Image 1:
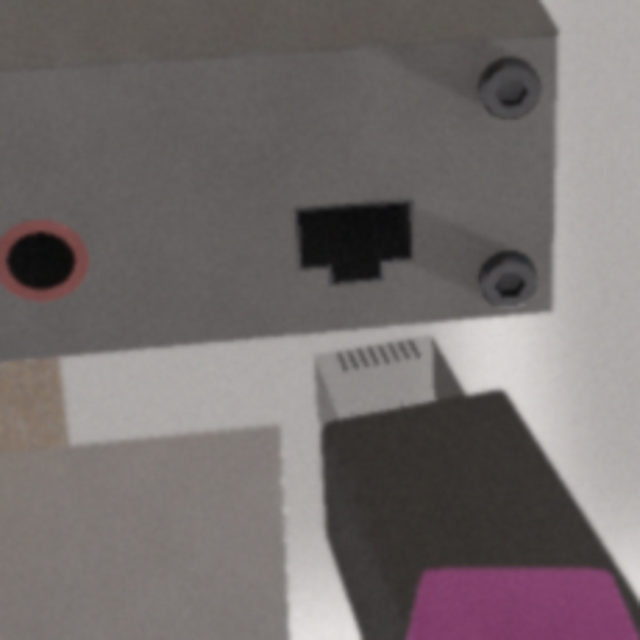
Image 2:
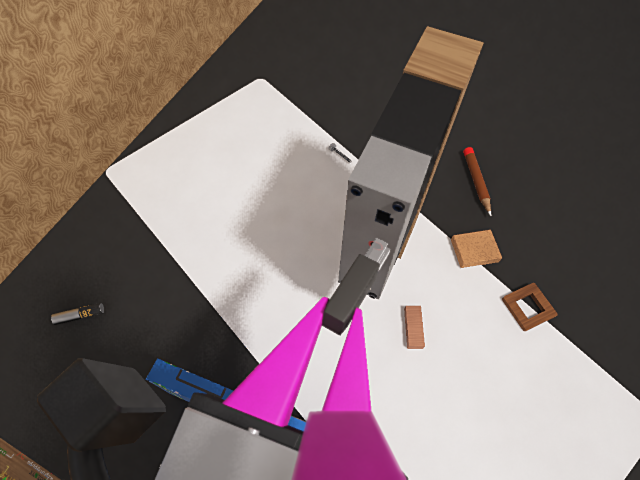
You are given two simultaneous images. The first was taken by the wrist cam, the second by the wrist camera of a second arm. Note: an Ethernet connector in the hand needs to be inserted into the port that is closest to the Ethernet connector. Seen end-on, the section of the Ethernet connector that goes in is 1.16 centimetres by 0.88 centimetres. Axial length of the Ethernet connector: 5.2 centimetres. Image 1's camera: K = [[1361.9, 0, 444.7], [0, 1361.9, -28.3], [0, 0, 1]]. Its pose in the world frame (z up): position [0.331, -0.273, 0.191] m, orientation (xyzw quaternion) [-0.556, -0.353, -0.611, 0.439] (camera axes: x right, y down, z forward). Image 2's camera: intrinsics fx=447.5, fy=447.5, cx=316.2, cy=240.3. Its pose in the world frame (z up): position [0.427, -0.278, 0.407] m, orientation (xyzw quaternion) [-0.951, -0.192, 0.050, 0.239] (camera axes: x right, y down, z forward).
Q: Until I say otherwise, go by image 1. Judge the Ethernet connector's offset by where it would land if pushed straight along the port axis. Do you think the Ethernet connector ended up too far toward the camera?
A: No
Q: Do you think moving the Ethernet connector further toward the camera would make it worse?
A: No
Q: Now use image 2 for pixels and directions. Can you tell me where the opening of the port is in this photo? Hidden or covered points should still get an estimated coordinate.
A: [382, 217]
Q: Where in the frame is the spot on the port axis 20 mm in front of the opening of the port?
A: [368, 247]
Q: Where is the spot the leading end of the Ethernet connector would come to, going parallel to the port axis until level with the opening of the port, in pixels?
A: [391, 220]
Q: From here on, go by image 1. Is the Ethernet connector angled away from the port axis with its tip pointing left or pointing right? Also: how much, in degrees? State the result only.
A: 9 degrees left
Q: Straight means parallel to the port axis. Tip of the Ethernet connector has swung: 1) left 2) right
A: 1
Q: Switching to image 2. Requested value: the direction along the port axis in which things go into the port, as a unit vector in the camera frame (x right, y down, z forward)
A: [0.42, -0.80, 0.43]
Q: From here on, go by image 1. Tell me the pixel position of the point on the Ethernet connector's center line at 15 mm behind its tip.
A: [416, 462]
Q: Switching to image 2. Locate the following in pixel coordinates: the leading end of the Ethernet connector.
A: [380, 246]
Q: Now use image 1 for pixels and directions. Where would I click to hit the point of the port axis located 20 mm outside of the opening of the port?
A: [373, 344]
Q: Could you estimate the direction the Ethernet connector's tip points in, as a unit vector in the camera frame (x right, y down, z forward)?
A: [-0.29, -0.23, 0.93]
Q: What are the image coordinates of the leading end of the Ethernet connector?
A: [374, 374]
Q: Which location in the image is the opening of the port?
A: [355, 235]
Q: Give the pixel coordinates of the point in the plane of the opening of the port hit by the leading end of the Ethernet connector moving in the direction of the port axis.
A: [358, 277]
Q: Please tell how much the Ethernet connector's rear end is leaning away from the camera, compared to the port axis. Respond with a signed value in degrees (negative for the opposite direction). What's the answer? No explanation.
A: -4
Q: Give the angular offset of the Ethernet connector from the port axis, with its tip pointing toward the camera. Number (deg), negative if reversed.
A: -4
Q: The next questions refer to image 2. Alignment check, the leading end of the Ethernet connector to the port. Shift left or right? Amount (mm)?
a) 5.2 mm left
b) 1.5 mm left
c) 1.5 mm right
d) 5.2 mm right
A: a
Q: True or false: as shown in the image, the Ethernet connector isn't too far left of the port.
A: True
